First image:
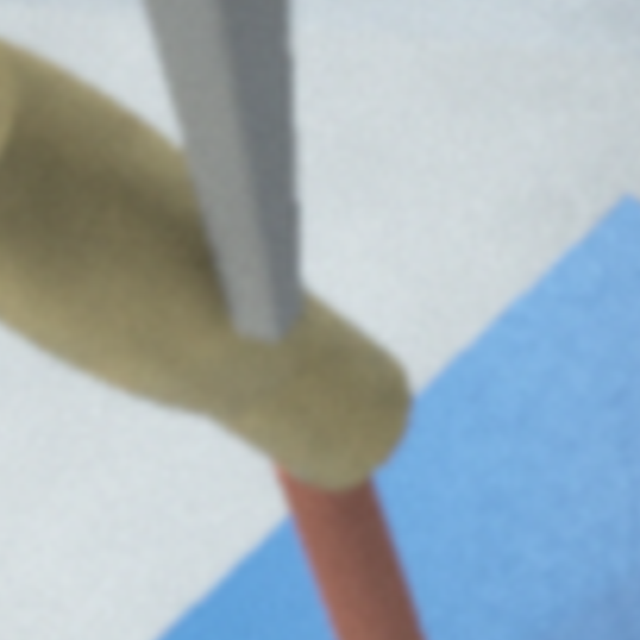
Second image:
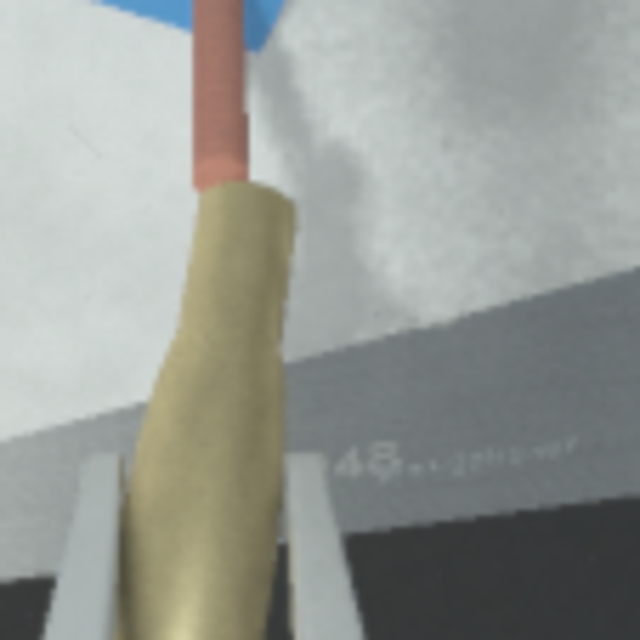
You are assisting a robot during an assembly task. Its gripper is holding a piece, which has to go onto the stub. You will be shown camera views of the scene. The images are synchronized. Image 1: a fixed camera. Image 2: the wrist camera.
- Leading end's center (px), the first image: x=342, y=413
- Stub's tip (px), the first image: x=315, y=449
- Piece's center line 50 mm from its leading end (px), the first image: x=77, y=224
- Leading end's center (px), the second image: x=248, y=208
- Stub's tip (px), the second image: x=220, y=179
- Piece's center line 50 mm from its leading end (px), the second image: x=197, y=547
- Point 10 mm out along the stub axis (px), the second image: x=221, y=224
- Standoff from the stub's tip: 7.2 mm
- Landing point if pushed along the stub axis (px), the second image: x=247, y=175
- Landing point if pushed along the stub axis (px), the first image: x=356, y=455

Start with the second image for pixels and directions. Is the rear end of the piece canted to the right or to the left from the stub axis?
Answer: Left

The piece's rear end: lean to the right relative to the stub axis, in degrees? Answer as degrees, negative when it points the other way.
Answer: -9

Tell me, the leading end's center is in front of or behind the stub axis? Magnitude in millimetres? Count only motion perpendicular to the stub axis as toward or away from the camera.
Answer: In front, 0.5 mm

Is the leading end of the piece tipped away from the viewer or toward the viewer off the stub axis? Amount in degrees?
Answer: Toward, 17 degrees
